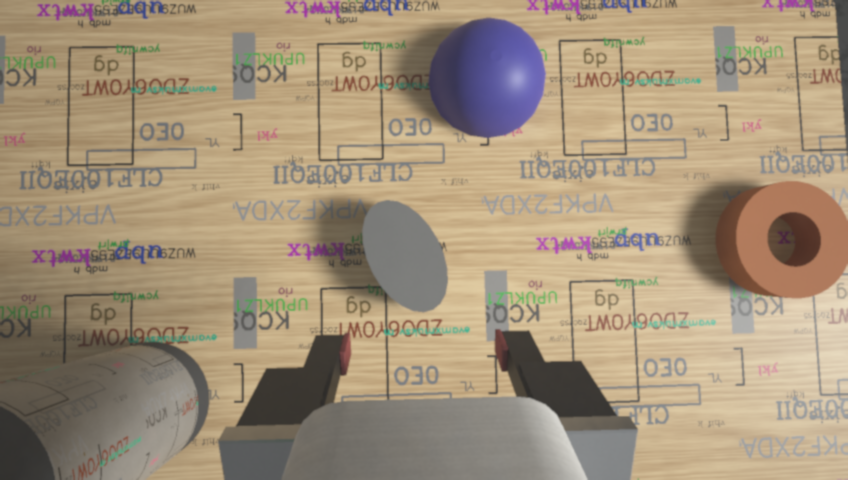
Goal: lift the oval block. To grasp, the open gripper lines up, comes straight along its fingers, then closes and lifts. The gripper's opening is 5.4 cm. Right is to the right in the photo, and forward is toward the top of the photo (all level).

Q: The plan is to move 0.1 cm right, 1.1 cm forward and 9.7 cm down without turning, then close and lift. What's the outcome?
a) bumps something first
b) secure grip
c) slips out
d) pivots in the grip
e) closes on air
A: c

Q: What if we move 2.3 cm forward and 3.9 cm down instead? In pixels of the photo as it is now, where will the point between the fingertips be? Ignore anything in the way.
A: [421, 278]

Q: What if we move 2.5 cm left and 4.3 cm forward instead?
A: [358, 227]

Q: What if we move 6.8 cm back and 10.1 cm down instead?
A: [418, 433]

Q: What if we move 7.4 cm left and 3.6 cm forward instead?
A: [227, 244]

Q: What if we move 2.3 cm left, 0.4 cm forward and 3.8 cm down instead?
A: [369, 319]

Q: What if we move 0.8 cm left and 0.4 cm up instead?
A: [402, 342]

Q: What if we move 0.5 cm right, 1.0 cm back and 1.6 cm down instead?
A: [435, 358]

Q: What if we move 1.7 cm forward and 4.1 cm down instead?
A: [420, 290]
